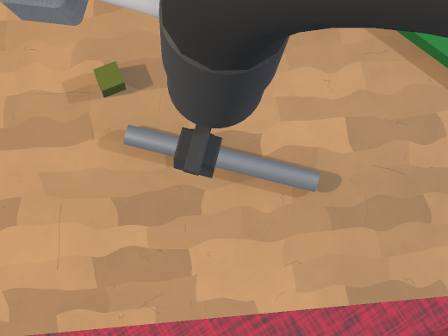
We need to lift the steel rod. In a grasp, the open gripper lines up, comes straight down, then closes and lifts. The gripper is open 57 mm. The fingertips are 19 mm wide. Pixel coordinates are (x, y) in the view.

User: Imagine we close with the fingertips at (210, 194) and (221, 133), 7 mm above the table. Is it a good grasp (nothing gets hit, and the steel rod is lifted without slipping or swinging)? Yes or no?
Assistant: Yes
